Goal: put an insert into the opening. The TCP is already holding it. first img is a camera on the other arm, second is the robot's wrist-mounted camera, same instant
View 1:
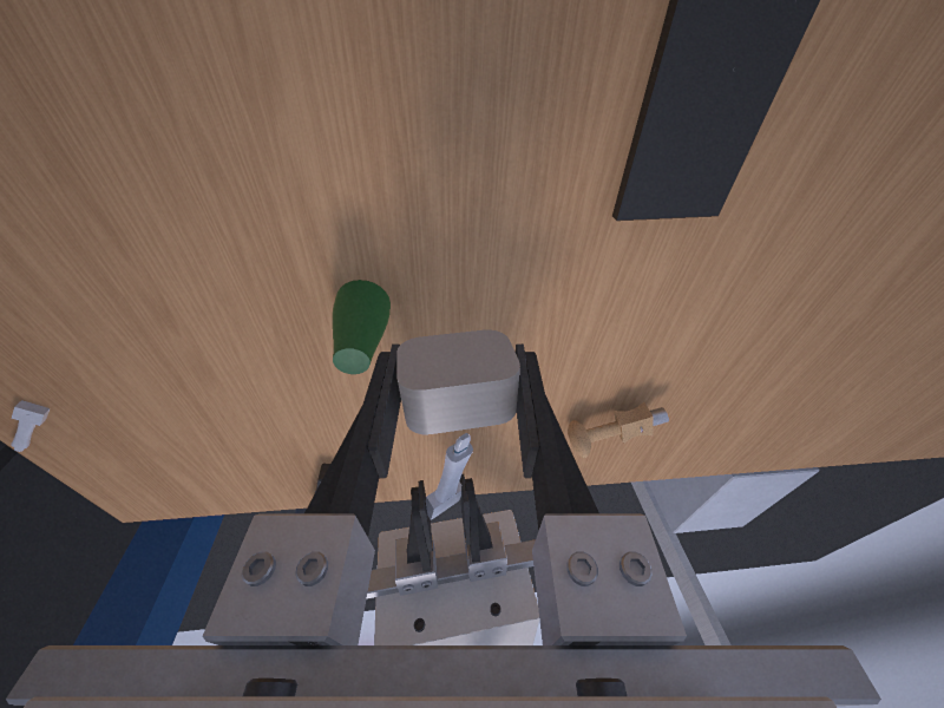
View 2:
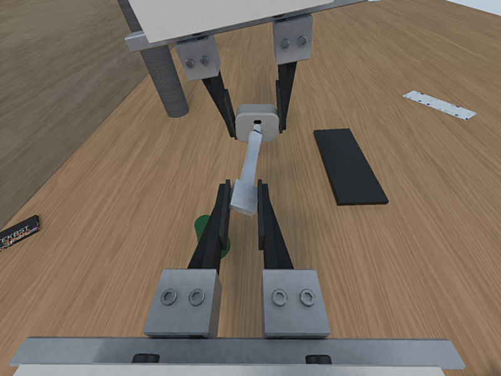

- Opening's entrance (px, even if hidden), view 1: [462, 416]
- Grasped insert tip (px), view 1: [464, 436]
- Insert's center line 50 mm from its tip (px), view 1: [444, 496]
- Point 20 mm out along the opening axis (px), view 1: [465, 462]
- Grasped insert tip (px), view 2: [257, 125]
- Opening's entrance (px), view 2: [257, 122]
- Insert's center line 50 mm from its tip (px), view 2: [244, 193]
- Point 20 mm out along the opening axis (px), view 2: [258, 137]
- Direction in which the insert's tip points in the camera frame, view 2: [0.15, -0.86, 0.49]
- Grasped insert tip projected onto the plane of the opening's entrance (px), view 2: [257, 120]
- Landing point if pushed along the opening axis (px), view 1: [463, 419]
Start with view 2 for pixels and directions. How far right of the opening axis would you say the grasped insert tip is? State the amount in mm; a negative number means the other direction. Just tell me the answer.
0.1
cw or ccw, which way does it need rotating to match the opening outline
ccw
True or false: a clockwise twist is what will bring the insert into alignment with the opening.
False
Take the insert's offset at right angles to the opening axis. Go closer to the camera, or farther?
Farther.
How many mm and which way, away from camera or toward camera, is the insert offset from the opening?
1.2 mm toward the camera.
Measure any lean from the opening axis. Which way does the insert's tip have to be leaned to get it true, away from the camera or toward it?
Away
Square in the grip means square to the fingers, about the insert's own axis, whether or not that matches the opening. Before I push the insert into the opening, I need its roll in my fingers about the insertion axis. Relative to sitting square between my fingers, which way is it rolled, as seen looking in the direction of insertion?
Clockwise
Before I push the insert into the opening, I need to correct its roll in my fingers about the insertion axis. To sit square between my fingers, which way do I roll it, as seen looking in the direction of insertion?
Counterclockwise
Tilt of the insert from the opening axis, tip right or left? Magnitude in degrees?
Right, 10°
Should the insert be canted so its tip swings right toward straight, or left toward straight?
Left
